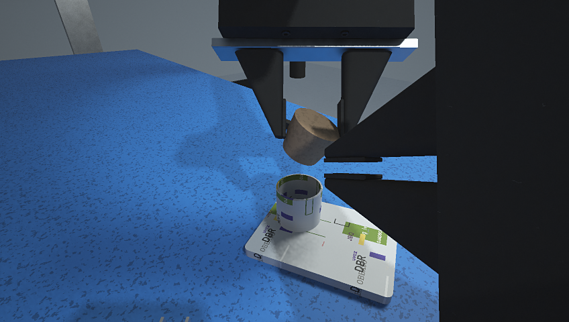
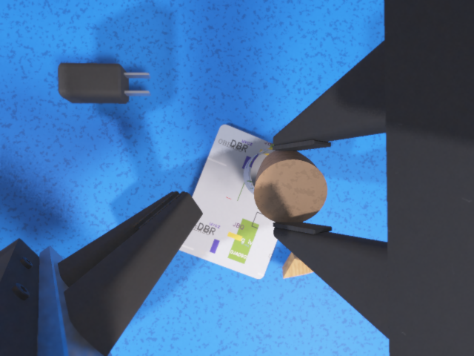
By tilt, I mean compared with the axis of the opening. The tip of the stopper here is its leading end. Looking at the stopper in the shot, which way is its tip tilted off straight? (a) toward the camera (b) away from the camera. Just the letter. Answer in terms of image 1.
b
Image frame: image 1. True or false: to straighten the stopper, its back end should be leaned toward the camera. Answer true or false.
false
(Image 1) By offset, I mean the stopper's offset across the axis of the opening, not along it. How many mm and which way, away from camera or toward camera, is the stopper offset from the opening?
2 mm toward the camera.
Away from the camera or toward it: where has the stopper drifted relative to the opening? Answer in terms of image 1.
Toward it
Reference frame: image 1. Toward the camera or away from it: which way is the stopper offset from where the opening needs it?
Toward
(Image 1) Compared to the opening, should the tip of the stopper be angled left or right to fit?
Right.
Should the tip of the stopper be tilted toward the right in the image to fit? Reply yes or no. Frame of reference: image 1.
yes
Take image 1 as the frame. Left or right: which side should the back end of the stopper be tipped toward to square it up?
Left
